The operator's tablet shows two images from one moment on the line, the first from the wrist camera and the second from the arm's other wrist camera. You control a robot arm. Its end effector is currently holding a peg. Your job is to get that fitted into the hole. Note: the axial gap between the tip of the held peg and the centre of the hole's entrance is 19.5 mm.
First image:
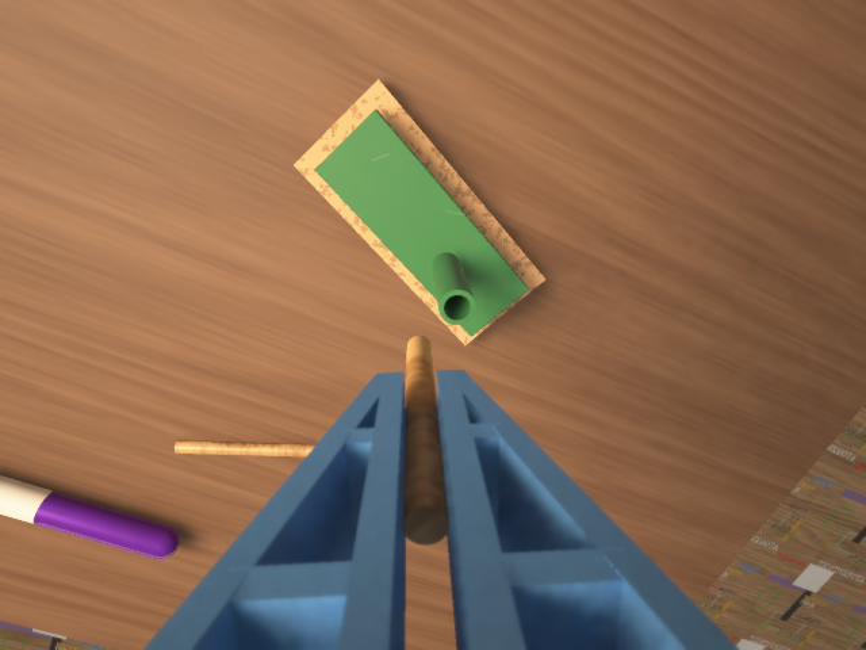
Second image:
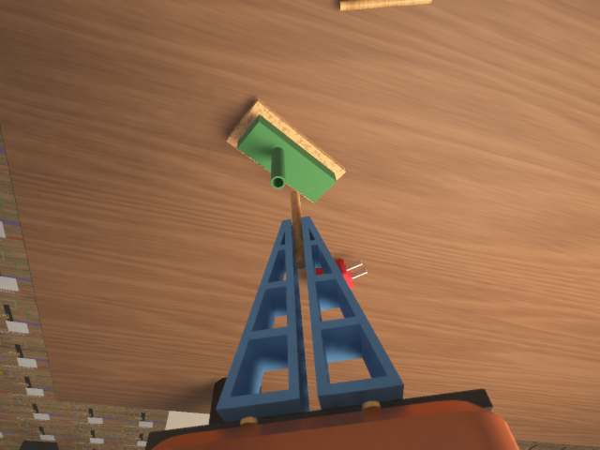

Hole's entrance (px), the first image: (457, 307)
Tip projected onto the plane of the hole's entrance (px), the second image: (293, 177)
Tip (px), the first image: (419, 346)
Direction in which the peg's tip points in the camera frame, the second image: [-0.06, -0.64, 0.77]
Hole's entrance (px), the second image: (278, 182)
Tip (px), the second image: (294, 194)
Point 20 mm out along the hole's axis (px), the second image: (278, 200)

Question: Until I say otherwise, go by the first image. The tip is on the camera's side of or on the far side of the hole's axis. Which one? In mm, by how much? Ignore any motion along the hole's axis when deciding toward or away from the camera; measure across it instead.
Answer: Far side, 0.5 mm
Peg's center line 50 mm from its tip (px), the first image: (424, 495)
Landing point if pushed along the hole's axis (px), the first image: (417, 315)

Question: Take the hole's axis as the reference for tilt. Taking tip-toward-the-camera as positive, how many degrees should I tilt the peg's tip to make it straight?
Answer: 2 degrees

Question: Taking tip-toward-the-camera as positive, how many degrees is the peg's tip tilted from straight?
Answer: -2 degrees
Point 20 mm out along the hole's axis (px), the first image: (465, 338)

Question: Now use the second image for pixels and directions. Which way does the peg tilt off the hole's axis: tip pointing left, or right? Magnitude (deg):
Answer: 0 degrees
